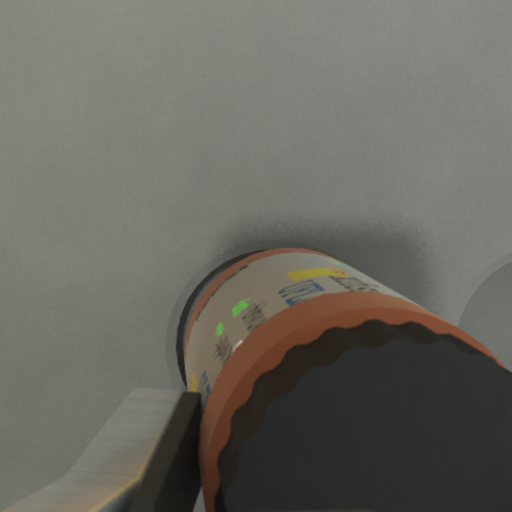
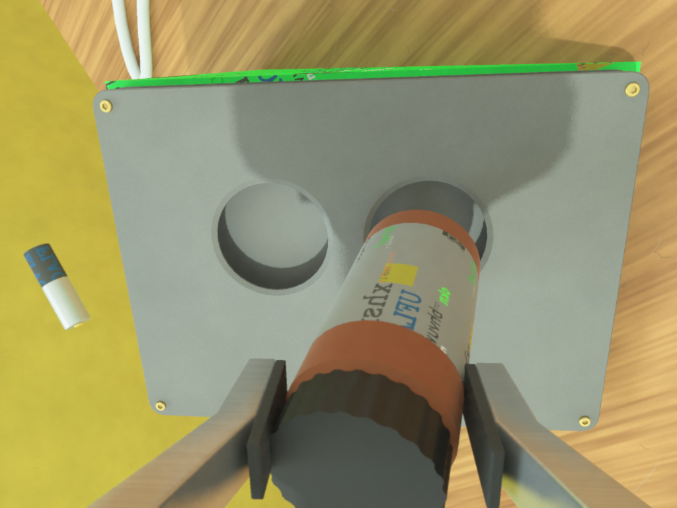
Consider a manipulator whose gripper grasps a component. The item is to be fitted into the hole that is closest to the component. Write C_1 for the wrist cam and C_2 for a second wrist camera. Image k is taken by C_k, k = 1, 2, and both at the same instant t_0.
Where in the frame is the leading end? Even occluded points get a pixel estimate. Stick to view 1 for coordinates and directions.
(287, 350)
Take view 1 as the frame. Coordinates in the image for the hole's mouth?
(277, 350)
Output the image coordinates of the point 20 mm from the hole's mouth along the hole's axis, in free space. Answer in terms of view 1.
(271, 388)
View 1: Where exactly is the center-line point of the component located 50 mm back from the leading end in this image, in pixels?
(334, 420)
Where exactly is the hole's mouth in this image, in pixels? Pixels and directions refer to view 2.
(427, 239)
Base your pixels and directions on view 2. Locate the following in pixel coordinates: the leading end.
(420, 260)
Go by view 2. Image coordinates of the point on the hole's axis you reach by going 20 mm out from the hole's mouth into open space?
(430, 259)
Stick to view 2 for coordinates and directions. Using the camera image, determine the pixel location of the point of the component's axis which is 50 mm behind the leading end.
(391, 353)
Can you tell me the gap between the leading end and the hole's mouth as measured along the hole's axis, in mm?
11 mm
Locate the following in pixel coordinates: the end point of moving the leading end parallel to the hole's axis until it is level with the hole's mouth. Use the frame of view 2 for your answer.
(419, 249)
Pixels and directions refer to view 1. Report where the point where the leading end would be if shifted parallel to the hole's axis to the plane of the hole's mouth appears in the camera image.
(289, 331)
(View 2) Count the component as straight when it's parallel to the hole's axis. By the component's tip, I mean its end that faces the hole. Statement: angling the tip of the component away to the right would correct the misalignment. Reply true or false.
false
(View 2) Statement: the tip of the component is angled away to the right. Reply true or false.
true
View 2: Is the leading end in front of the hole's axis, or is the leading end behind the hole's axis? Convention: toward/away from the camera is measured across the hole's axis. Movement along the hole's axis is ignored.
behind
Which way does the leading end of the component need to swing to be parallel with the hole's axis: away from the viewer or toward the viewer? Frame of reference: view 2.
away
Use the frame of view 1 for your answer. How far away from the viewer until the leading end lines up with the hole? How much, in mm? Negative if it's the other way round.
4
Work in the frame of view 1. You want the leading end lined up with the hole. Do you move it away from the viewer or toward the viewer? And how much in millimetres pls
away, 4 mm
